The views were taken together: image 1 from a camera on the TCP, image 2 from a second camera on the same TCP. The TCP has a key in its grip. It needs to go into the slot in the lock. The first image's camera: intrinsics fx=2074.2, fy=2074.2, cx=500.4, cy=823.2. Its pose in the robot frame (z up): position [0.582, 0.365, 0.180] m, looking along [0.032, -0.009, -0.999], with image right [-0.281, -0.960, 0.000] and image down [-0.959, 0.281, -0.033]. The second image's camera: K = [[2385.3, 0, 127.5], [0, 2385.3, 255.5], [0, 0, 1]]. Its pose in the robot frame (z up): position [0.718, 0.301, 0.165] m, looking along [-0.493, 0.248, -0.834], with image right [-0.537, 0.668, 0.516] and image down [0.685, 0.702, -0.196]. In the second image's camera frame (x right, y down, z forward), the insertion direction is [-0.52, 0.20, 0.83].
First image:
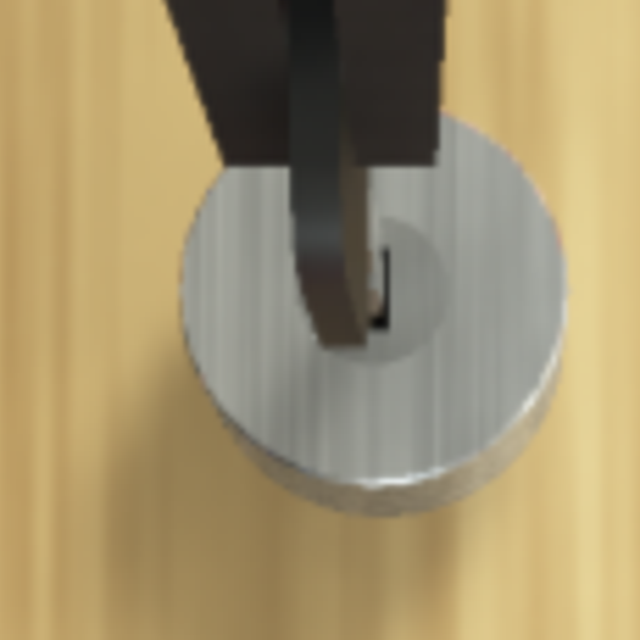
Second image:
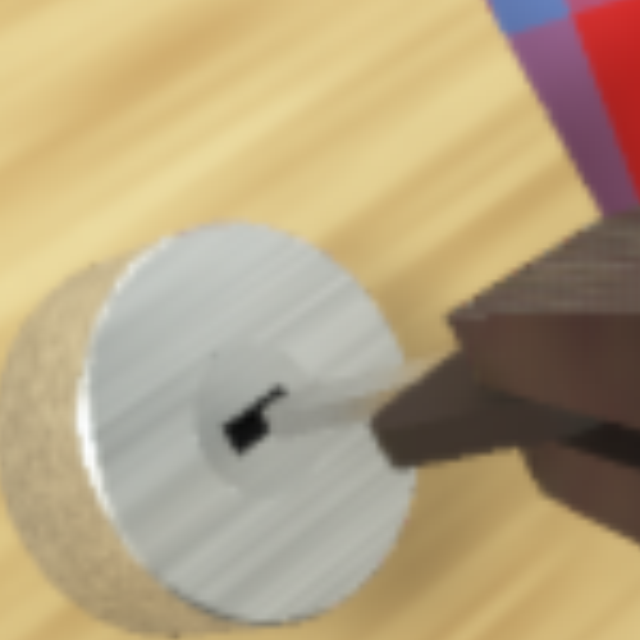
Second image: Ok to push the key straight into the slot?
Yes. It's lined up and straight, so push it straight in.
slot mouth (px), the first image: (373, 289)
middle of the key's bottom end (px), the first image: (371, 286)
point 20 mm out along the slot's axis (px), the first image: (355, 207)
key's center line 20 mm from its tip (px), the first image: (351, 202)
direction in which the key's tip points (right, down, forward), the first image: [0.01, 0.03, 1.00]
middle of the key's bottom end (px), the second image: (275, 414)
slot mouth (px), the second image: (259, 419)
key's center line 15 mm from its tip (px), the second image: (396, 385)
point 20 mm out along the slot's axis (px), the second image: (421, 379)
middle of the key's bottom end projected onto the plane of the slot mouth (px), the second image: (261, 418)
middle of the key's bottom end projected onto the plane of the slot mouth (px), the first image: (373, 293)
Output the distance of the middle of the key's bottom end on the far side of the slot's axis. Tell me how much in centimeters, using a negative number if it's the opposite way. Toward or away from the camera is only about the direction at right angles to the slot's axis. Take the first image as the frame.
-0.03
